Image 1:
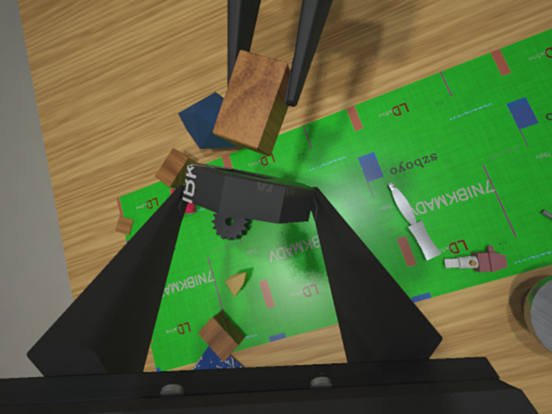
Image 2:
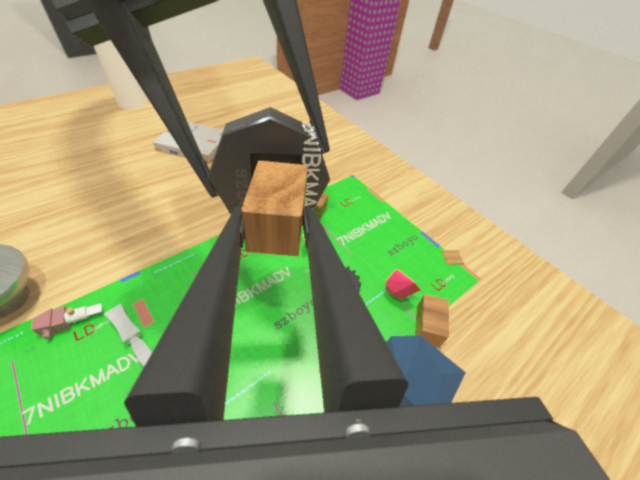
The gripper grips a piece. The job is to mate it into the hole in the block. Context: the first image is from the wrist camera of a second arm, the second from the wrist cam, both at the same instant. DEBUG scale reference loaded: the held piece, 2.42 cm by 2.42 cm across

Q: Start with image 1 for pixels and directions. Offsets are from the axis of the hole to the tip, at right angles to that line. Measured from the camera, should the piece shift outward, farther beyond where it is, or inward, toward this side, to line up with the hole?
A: Outward

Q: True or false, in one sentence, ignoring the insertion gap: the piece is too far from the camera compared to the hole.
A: False, it is not too far from the camera.

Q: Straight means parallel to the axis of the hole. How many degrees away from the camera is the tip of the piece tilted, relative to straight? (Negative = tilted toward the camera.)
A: -2°

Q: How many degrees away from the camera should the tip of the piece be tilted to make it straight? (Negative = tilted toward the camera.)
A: 2°

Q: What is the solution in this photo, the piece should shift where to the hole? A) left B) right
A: B

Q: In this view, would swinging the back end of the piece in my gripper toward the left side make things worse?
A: No

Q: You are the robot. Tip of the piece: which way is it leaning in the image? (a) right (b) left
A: b

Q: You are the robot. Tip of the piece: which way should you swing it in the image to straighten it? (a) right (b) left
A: a
